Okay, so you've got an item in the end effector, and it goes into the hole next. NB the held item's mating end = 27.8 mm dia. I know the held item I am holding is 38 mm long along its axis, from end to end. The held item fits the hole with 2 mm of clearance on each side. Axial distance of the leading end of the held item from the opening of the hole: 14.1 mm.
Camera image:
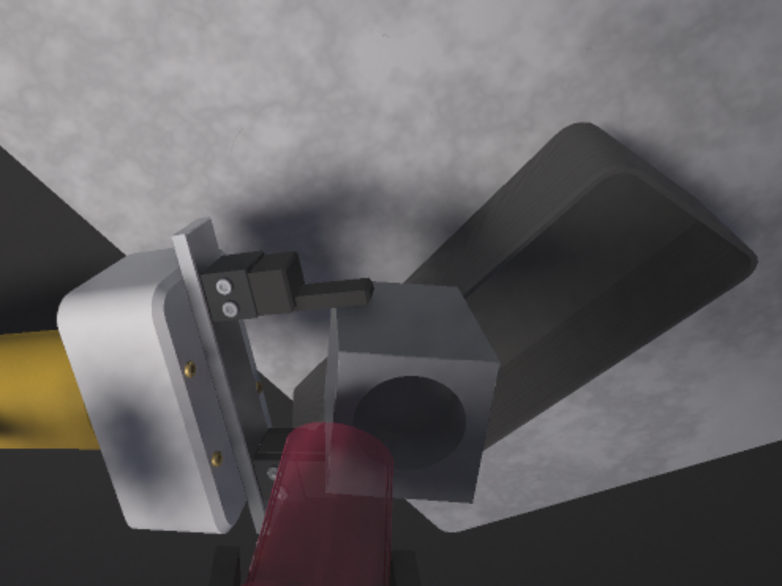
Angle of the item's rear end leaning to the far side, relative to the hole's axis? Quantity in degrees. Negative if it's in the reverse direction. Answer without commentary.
17
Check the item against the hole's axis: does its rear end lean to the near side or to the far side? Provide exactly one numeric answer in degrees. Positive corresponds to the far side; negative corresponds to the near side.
17
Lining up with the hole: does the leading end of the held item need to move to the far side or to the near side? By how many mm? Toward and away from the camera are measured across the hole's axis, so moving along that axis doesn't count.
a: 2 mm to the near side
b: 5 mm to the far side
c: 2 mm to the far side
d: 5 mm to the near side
b
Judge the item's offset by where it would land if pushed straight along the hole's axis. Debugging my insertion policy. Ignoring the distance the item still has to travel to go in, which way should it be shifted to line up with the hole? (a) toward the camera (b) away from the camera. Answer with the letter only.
b
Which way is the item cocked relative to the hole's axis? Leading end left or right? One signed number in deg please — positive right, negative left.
13
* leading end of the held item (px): [338, 454]
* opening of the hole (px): [409, 424]
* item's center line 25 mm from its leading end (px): [322, 560]
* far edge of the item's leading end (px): [348, 482]
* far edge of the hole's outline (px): [414, 469]
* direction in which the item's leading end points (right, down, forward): [0.21, -0.59, 0.78]
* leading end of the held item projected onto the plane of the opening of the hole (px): [336, 417]
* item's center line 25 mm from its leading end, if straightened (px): [343, 540]
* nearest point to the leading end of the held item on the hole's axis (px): [418, 461]
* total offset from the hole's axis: 21 mm
